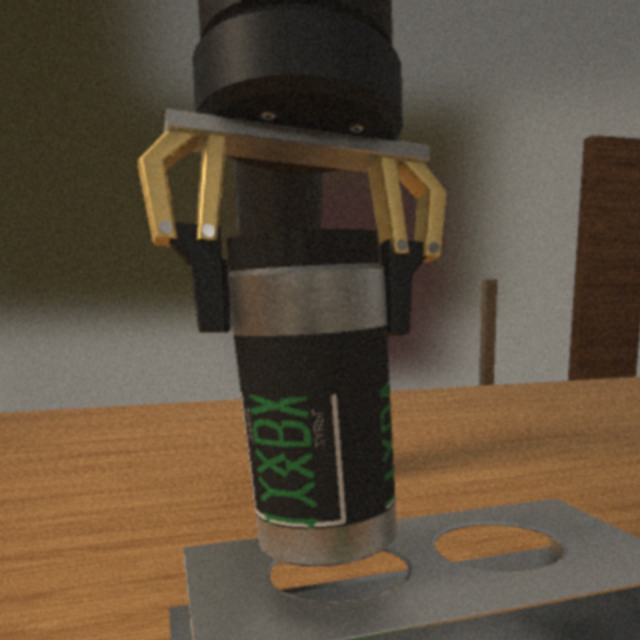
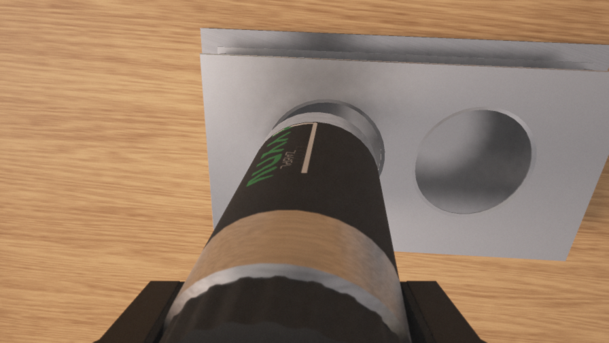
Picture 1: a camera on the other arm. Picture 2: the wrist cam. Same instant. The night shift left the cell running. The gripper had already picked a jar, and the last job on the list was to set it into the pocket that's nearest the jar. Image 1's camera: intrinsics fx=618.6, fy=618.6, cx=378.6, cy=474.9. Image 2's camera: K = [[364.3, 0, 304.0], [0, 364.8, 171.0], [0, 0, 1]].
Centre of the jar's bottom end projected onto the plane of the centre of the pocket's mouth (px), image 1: (330, 569)
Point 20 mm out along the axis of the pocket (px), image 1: (338, 527)
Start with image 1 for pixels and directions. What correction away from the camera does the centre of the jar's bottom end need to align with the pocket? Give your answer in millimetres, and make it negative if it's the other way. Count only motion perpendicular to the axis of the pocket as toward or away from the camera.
1
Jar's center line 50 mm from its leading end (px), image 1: (319, 431)
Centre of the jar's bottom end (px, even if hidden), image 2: (316, 168)
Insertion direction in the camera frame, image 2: [0.05, -0.41, 0.91]
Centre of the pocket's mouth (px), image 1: (339, 568)
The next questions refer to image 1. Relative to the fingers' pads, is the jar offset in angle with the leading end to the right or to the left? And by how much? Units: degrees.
Right, 6°
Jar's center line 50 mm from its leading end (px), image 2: (308, 219)
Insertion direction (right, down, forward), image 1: [0.01, 0.96, 0.27]
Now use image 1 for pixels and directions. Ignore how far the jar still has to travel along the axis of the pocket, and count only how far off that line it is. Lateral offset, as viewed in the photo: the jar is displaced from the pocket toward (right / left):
Left
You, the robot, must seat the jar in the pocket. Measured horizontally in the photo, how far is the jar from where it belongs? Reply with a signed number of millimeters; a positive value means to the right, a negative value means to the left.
-4 mm
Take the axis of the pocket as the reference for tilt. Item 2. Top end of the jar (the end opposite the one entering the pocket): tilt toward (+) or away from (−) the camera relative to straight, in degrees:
2°
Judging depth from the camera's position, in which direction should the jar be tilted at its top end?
Away from the camera's position
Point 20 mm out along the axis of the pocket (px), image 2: (324, 172)
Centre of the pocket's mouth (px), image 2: (324, 158)
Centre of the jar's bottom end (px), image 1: (328, 538)
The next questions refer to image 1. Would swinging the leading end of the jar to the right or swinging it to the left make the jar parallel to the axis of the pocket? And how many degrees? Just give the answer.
Left, 3°
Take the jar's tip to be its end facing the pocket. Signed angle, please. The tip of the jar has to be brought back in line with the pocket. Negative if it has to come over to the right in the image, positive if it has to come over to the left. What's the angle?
3°
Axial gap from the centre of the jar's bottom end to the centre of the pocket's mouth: 16 mm
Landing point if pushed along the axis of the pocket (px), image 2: (317, 157)
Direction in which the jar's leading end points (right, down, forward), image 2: [0.10, -0.43, 0.90]
